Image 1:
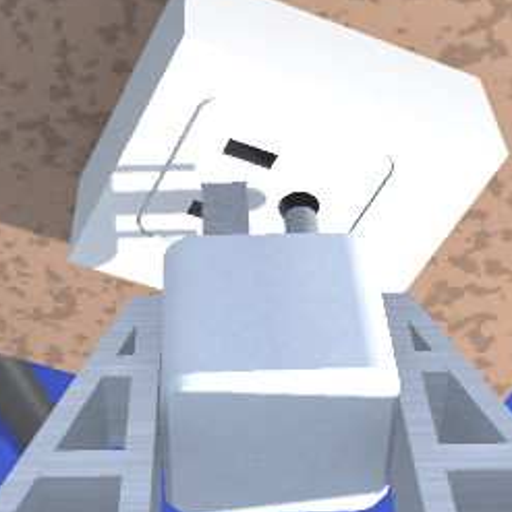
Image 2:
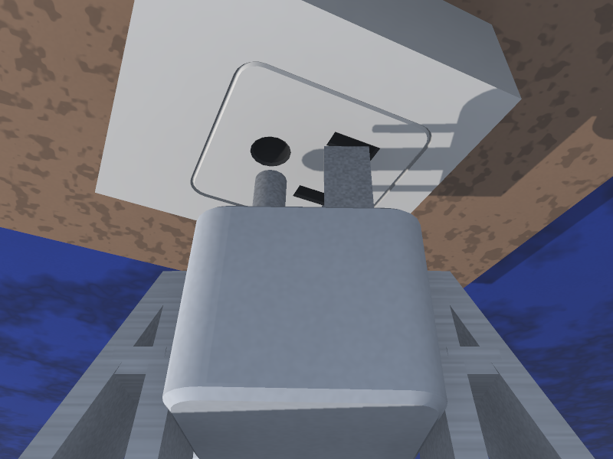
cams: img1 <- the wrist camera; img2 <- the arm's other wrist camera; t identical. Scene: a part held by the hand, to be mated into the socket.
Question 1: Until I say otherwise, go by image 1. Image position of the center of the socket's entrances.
(263, 195)
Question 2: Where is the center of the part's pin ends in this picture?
(259, 217)
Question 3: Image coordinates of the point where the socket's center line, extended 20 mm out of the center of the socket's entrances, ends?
(270, 298)
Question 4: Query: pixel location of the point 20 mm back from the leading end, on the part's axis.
(268, 324)
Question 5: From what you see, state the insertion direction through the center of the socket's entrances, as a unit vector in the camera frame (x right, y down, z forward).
[-0.02, -0.52, 0.85]
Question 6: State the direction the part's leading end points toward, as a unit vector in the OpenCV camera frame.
[-0.04, -0.52, 0.85]
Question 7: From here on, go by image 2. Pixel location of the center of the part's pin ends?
(309, 179)
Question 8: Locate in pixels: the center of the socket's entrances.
(305, 163)
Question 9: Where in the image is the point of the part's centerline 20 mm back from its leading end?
(307, 292)
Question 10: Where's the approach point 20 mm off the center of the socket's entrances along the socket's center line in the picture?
(304, 269)
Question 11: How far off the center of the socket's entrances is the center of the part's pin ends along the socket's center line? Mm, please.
3.9 mm
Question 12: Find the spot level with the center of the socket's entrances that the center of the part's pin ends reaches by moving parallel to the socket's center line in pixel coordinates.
(309, 160)
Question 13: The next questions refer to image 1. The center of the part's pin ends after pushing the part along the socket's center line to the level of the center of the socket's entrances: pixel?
(258, 198)
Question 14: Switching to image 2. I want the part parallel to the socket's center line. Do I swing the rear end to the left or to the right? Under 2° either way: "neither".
neither
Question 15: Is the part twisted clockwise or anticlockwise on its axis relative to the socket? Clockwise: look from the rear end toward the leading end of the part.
Anticlockwise
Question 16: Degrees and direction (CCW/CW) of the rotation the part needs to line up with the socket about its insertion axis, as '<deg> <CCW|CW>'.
25 CW
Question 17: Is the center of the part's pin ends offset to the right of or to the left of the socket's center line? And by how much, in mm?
0.7 mm right
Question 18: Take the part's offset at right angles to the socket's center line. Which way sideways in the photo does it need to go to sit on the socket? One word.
left
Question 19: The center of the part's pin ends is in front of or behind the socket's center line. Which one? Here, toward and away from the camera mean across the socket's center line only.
In front
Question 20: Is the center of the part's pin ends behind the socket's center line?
No
